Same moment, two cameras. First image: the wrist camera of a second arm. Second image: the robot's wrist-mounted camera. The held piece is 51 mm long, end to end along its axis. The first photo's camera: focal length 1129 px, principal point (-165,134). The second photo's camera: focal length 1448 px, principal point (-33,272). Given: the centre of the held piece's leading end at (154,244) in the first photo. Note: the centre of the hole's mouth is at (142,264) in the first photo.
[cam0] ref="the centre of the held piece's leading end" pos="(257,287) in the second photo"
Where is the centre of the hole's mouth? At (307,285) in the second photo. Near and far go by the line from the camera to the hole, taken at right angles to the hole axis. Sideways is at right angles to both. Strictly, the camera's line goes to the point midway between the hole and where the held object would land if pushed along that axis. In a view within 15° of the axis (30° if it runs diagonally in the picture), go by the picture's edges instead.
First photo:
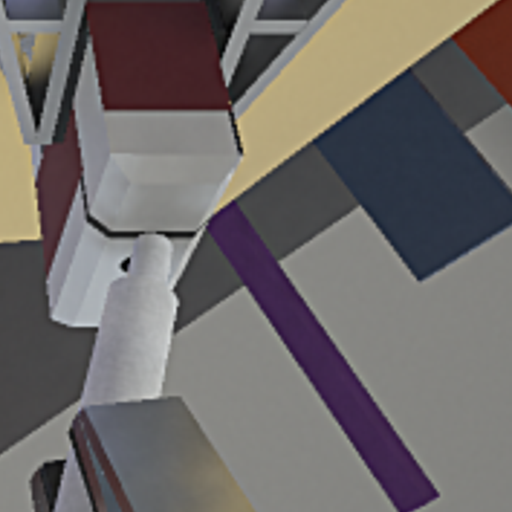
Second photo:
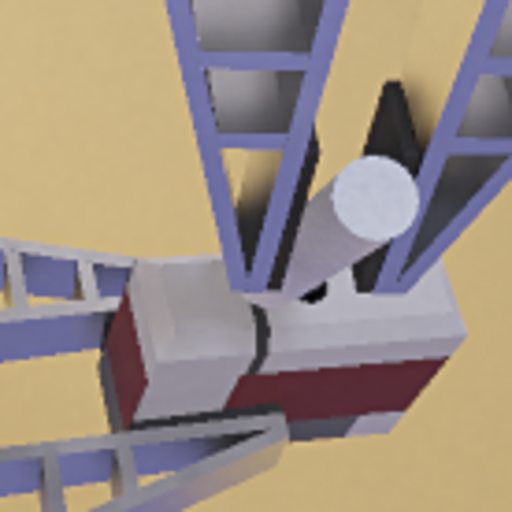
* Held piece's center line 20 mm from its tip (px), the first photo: (123,384)
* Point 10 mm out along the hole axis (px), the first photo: (155,337)
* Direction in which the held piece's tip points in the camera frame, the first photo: [0.34, -0.69, 0.64]
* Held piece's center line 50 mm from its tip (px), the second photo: (371,201)
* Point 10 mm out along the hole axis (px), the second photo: (331,243)
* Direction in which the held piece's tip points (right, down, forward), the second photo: [-0.01, 0.17, 0.99]
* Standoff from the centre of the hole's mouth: 1.4 mm
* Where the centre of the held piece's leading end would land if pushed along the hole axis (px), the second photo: (254,292)
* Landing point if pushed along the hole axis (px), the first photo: (152,234)

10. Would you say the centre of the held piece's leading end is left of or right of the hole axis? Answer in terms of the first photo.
Right

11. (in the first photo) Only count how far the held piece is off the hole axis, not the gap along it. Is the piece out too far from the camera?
No

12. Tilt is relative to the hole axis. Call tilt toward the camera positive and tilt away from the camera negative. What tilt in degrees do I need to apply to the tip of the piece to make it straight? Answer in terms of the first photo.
+13°

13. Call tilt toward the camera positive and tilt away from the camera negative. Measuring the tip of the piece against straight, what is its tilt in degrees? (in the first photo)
-13°

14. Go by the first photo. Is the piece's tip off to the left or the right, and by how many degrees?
The right, 17°

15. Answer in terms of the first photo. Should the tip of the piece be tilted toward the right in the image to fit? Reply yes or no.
no

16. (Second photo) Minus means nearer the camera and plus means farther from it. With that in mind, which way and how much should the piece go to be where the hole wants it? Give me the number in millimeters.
+4.8 mm

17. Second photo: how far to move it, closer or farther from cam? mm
farther, 4.8 mm
